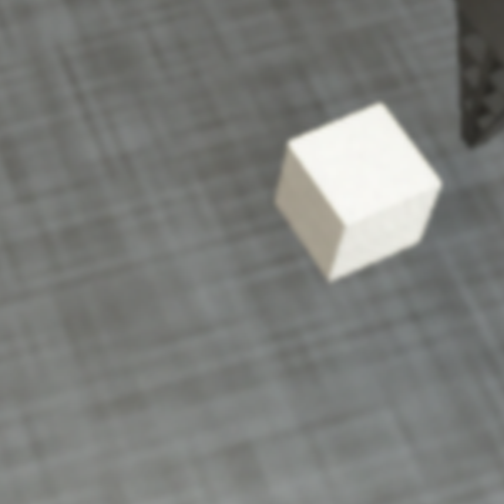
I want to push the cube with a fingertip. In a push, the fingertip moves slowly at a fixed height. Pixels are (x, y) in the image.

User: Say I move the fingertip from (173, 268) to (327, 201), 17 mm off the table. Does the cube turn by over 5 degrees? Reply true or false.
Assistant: false
